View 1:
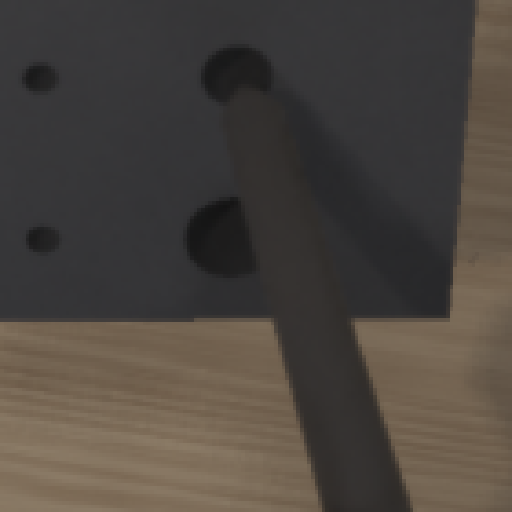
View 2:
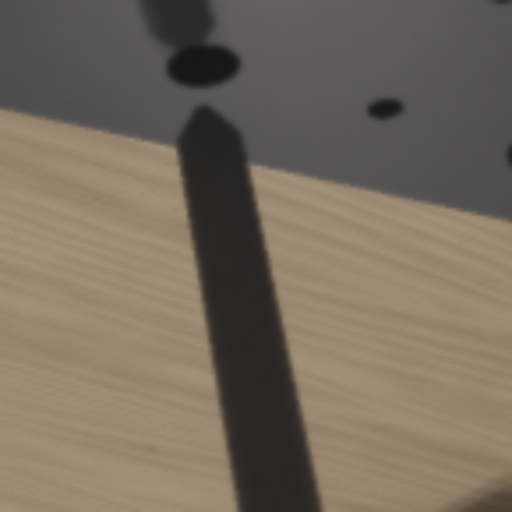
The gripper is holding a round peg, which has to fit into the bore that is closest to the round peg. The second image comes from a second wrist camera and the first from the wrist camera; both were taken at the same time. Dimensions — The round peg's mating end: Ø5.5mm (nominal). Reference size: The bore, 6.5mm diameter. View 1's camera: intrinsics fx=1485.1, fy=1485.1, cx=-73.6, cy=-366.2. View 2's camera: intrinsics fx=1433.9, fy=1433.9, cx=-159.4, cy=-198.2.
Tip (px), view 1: (245, 93)
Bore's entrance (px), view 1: (237, 76)
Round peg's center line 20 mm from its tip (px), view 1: (297, 272)
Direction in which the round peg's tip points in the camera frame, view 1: [0.00, -0.39, 0.92]
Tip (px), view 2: (203, 111)
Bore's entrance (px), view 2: (203, 66)
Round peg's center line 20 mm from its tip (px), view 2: (244, 324)
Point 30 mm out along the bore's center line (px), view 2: (259, 412)
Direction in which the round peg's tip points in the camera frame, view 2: [0.05, -0.62, 0.78]
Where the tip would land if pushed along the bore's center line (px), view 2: (197, 72)
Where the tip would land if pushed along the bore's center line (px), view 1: (237, 66)
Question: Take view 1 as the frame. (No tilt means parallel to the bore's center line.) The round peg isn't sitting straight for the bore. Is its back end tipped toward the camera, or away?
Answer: Away
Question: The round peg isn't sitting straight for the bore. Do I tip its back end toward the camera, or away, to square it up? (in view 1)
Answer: Toward
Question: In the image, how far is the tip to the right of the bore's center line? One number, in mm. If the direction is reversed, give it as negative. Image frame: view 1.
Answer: 0.3
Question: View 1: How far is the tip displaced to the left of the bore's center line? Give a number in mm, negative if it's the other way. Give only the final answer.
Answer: -0.3
